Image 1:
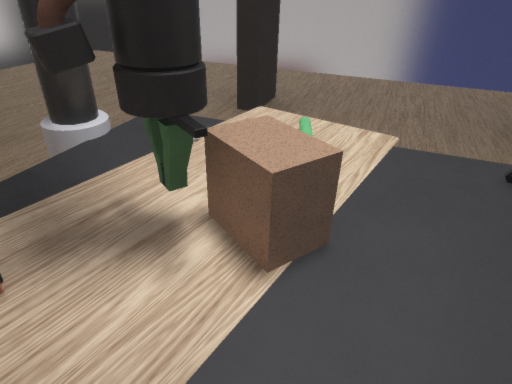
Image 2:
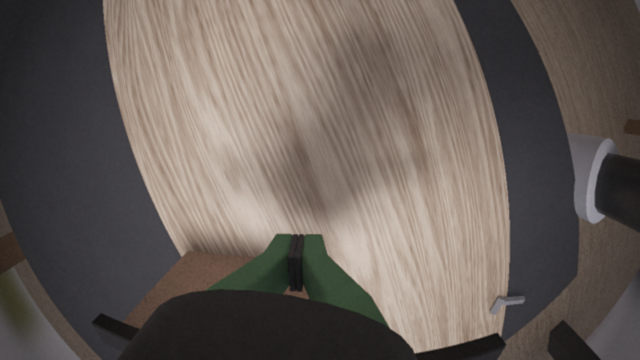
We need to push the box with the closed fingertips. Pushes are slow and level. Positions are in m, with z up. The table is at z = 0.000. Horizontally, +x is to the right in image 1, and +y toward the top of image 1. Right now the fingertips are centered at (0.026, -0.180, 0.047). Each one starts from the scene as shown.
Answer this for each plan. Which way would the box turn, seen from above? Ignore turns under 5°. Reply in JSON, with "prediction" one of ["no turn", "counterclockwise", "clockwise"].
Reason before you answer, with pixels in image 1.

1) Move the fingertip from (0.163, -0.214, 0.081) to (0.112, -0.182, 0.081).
Center of mass: (267, 186)
Path: (353, 168) to (278, 148)
The line of the push goes through the center of mass.
That leaves almost no lever to turn it.
Answer: {"prediction": "no turn"}

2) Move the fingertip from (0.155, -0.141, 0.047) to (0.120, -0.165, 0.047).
Center of mass: (267, 186)
Path: (320, 165) to (284, 176)
Looking along the push, its line passes 0.001 m right of the center of mass.
That leaves almost no lever to turn it.
Answer: {"prediction": "no turn"}
